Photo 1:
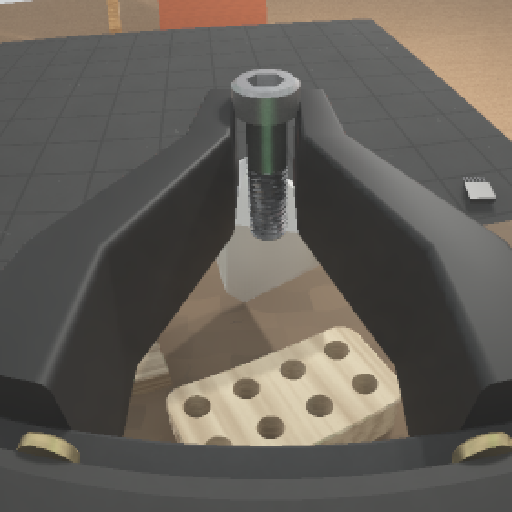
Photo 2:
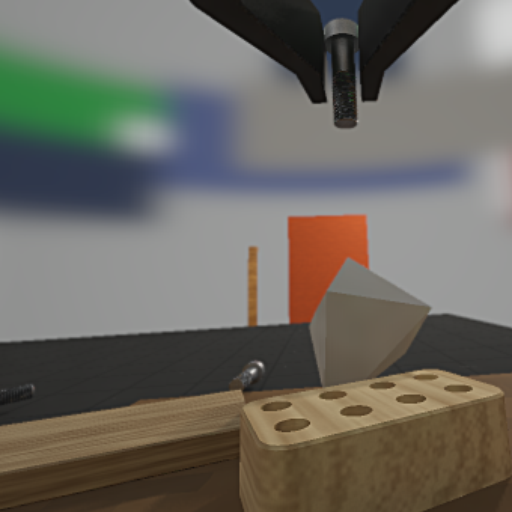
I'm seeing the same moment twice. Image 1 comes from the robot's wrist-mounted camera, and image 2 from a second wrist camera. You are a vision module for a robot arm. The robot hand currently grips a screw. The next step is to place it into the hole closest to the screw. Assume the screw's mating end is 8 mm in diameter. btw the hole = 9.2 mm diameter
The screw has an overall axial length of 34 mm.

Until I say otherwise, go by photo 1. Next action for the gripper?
It's lined up and straight, so push it straight in.
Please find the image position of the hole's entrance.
(270, 427)
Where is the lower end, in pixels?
(268, 229)
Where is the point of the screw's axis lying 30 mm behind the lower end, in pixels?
(265, 100)
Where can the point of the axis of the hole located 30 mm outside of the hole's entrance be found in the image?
(269, 377)
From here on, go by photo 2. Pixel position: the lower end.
(345, 124)
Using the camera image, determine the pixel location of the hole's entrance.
(356, 410)
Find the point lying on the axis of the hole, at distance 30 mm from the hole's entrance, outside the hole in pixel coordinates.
(351, 299)
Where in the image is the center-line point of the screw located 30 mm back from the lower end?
(342, 40)
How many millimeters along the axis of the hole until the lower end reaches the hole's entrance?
84.4 mm
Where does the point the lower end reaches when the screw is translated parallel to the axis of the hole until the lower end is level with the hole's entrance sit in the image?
(357, 410)
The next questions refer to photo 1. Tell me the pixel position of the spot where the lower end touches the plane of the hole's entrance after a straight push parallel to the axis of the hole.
(272, 427)
